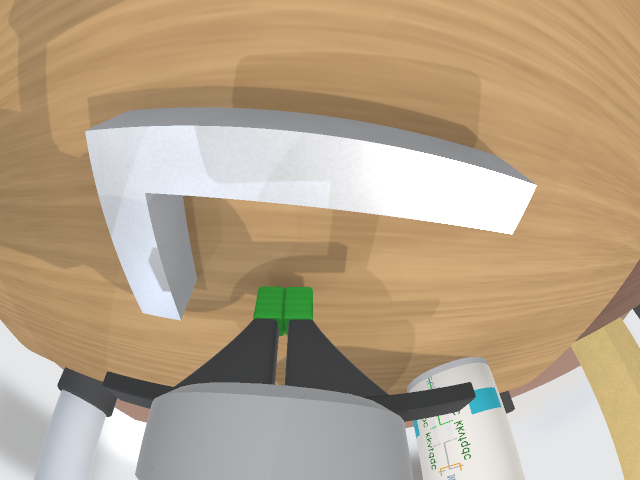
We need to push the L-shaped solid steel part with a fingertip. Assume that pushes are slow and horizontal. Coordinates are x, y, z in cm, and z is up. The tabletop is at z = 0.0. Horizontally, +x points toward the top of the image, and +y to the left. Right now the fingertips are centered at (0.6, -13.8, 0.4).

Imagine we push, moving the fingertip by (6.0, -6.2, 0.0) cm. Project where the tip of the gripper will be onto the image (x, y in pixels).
(482, 148)

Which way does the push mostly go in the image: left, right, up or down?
right

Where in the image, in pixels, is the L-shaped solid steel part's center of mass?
(255, 187)

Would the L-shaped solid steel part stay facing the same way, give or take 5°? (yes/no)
no
